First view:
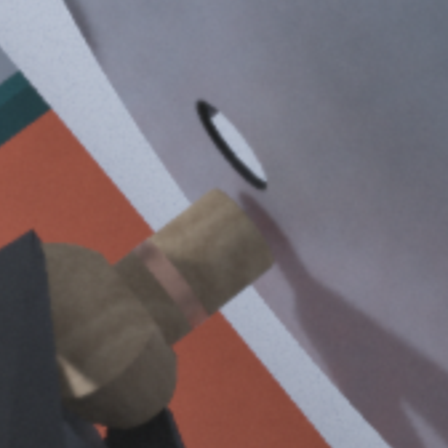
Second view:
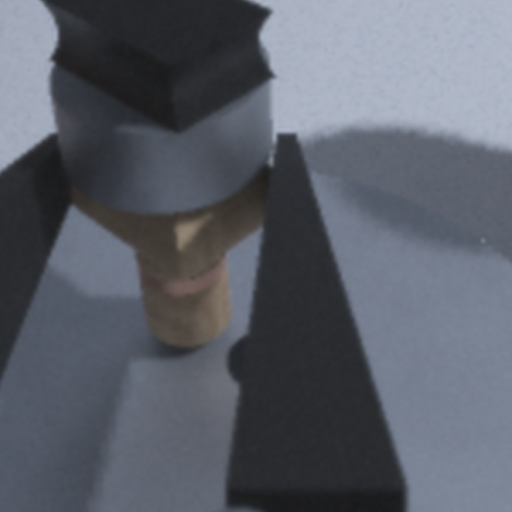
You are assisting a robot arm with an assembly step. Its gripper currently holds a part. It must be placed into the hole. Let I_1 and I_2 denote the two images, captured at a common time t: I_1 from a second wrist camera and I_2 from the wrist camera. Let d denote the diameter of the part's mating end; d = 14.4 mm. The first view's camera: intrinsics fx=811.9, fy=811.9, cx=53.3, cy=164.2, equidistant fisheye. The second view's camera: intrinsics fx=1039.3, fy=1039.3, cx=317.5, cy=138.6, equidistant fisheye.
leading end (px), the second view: (188, 316)
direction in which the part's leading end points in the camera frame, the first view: [0.80, -0.60, 0.05]
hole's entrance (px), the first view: (230, 145)
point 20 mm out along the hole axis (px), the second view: (267, 271)
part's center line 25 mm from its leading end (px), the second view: (174, 200)
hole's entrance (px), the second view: (271, 360)
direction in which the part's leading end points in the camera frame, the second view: [0.01, 0.81, 0.59]
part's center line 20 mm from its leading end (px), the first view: (134, 311)
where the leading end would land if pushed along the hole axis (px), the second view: (190, 327)
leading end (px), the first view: (244, 226)
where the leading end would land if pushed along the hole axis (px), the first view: (258, 214)
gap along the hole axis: 2.7 mm
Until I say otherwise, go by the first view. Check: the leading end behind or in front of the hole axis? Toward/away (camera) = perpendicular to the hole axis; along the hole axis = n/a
behind
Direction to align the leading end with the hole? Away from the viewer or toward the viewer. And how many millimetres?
12.3 mm toward
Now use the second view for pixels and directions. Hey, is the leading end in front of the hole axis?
no
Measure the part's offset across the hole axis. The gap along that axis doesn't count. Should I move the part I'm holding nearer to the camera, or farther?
I should move it nearer.
